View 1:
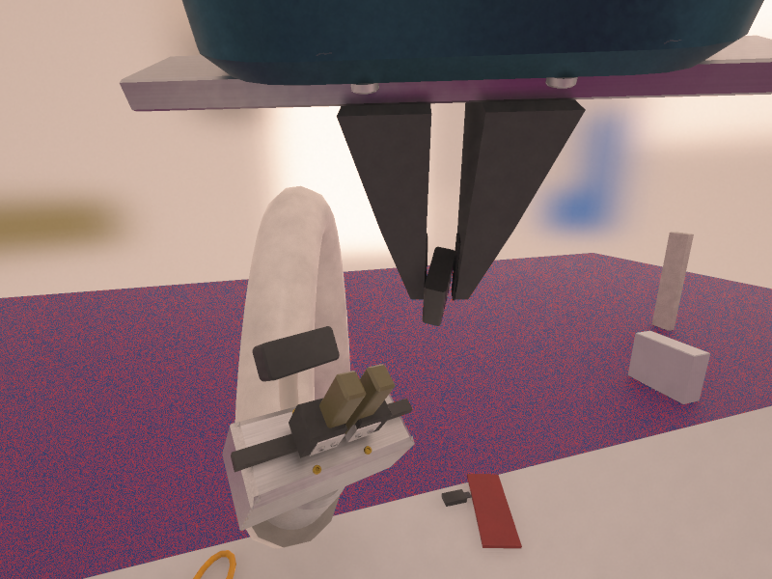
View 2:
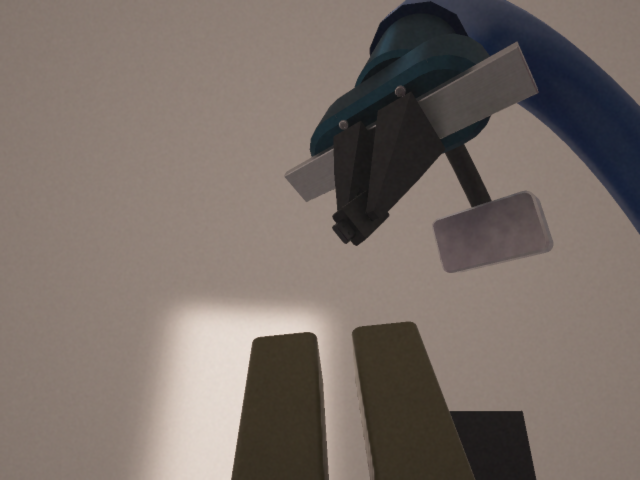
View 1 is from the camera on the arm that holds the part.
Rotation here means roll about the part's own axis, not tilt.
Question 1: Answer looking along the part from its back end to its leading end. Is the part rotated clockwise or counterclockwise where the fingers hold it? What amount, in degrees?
14° clockwise
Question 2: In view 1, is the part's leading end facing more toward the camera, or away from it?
Away
